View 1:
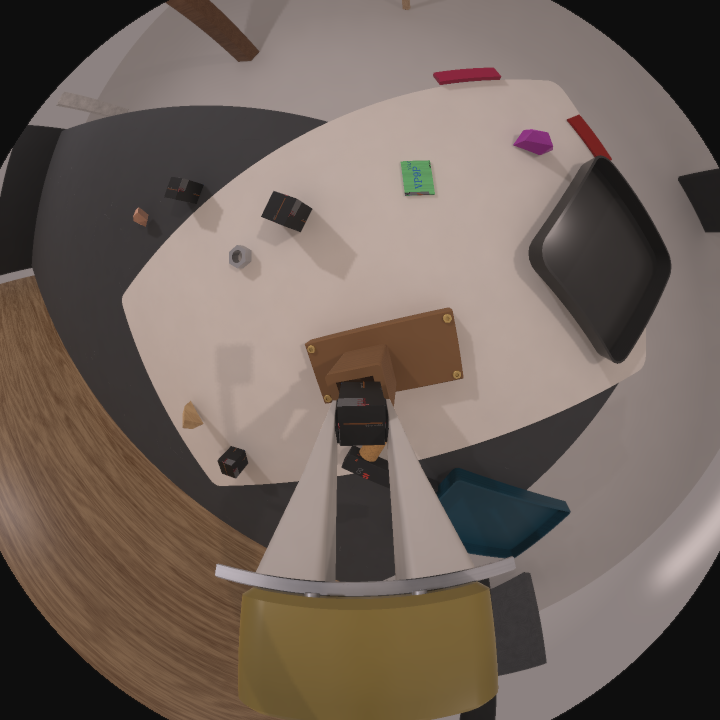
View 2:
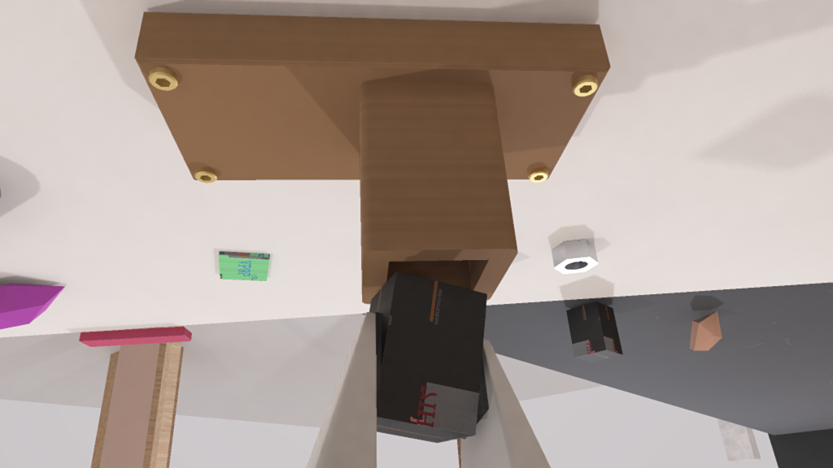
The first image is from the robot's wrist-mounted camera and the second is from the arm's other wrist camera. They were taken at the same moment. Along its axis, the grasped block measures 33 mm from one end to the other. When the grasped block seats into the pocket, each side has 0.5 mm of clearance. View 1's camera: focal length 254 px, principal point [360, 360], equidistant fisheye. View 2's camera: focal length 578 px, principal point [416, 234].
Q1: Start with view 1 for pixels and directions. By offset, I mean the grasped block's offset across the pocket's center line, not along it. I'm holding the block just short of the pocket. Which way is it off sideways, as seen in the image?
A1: Right.
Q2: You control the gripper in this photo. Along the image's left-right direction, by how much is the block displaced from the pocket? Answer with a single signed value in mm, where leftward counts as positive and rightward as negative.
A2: -1.7 mm
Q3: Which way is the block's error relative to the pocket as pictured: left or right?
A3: Right
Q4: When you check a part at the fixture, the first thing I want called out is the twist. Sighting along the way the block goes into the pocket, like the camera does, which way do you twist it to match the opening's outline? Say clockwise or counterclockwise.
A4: counterclockwise
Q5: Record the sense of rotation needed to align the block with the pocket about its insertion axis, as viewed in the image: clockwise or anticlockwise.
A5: anticlockwise
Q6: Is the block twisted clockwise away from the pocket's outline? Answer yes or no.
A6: Yes
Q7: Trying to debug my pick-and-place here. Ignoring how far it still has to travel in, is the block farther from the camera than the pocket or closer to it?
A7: Closer
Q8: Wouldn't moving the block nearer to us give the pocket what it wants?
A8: No
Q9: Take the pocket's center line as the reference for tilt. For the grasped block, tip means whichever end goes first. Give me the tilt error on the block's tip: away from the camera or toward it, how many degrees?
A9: Away from the camera, 7°
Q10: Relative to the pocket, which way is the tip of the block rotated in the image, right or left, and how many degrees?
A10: Left, 9 degrees
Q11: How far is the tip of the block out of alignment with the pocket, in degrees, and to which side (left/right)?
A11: 9 degrees, left
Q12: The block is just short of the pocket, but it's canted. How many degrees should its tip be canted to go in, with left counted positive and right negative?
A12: -9°
